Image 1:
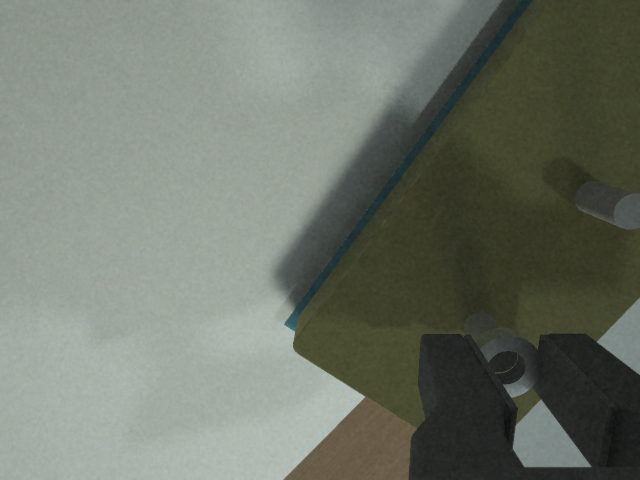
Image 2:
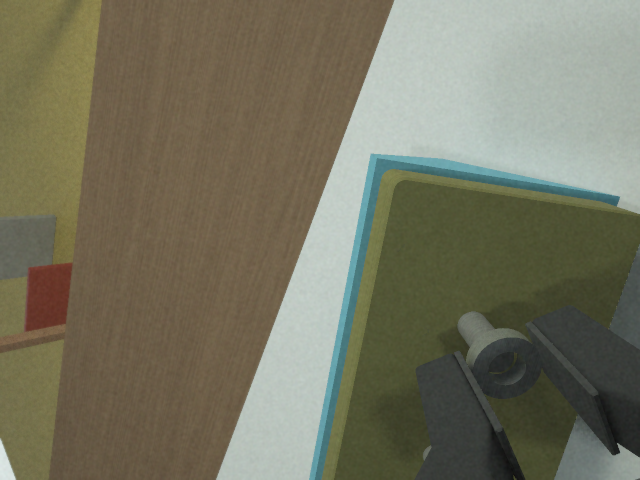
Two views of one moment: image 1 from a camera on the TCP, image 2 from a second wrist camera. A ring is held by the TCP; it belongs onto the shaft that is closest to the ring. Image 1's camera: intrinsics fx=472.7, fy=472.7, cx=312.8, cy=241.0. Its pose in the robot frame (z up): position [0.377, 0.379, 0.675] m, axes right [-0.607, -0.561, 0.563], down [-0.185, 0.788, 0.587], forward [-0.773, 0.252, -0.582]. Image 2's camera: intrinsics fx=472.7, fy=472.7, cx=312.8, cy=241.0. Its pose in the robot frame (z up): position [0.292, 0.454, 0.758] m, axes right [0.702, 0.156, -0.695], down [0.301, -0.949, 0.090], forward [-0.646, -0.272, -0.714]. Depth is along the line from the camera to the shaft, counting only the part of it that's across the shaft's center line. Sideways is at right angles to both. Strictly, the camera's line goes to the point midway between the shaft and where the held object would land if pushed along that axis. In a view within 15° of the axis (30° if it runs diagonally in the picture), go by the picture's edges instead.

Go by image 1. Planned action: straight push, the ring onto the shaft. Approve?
Yes. It's lined up and straight, so push it straight on.

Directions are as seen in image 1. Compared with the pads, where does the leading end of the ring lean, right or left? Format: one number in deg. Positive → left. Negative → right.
-2
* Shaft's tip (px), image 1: (500, 357)
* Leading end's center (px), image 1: (499, 357)
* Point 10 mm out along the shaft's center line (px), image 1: (515, 380)
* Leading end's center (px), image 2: (498, 358)
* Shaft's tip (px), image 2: (497, 357)
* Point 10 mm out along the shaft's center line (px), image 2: (516, 381)
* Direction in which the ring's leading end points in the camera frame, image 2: [-0.03, -0.28, 0.96]
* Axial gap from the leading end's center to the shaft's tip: 0 mm
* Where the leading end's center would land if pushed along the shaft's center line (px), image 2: (498, 357)
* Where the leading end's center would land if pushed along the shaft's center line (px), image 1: (499, 357)
